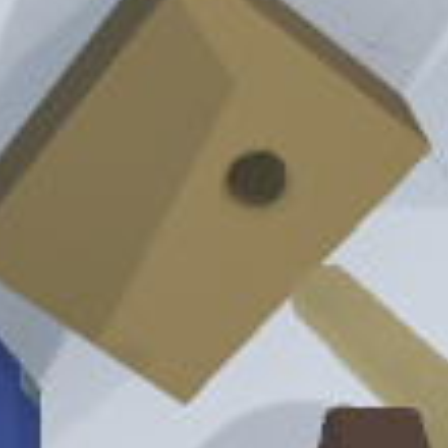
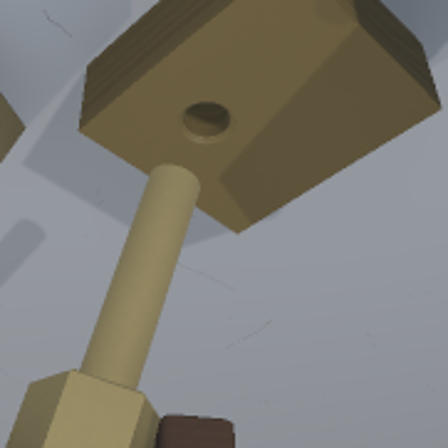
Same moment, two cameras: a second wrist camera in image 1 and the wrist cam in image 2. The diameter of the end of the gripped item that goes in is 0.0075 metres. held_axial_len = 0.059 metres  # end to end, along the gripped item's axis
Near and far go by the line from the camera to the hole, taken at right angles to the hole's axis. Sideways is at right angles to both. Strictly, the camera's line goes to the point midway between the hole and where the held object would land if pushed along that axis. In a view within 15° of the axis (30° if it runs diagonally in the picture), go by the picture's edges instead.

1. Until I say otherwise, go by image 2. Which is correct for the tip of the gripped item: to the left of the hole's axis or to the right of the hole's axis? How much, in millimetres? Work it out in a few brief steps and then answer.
Leading end at (174, 182), hole at (206, 123)
Gap along the axis ≈ 19.4 mm
Pushed straight in, it lands at (176, 94)
Its miss has a component of 30.3 px to the left
Scale that way ≈ 6.27 px/mm
Offset = 30.3 / 6.27 = 4.8 mm
Final answer: 4.8 mm left

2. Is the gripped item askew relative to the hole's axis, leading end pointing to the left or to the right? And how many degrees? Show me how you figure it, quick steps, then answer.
Leading end at (174, 182)
30 mm back along its center line: (113, 363)
If it were straight, that would be at (170, 362)
The difference has a component of 57.6 px to the left
At about 8.17 px/mm, that's 57.6 / 8.17 = 7.1 mm
Its tail end leans asin(7.1 / 30) = 14° that way, so its leading end points to the right
Final answer: 14° right

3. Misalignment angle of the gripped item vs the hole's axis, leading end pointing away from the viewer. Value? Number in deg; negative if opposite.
-4

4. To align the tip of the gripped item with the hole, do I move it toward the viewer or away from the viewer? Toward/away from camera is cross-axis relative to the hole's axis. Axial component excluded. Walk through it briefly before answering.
Image 2: leading end at (174, 182), hole at (206, 123)
Image 1: leading end at (321, 294), hole at (257, 182)
Let g be the gap along the axis, d the offset away from image 2's camera, and s the offset to the right in image 2
s ≈ -4.8 mm
In image 2 it looks 8.4 mm out along the axis: 0.67 g + 0.74 d + 0.02 s = 8.4
In image 1 it looks 14.5 mm out along the axis: 0.42 g - 0.89 d - 0.2 s = 14.5
Solving: g = 19.4 mm, d = -6.1 mm
Final answer: Away
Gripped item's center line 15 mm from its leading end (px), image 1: (376, 346)
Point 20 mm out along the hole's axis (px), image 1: (278, 254)
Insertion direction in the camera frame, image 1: [0.05, -0.58, 0.82]
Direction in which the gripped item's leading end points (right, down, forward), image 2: [0.29, -0.86, 0.41]
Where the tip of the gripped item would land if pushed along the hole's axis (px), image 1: (298, 222)
